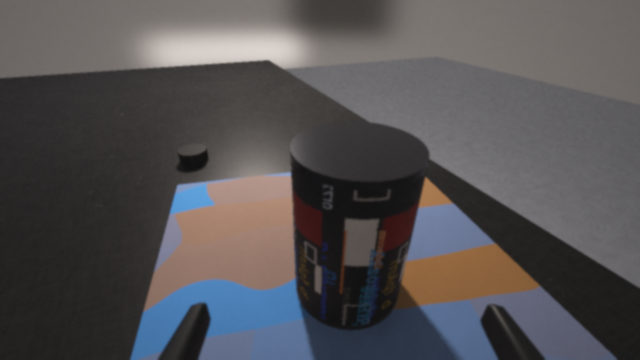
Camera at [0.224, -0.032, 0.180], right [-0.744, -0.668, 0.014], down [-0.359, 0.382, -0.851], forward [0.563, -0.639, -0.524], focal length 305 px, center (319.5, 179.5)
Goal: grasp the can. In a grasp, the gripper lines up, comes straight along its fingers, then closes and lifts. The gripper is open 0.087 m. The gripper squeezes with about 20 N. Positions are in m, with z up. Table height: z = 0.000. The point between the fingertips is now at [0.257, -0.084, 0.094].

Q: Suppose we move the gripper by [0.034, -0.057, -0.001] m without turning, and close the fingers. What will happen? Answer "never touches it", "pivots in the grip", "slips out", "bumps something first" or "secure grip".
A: slips out
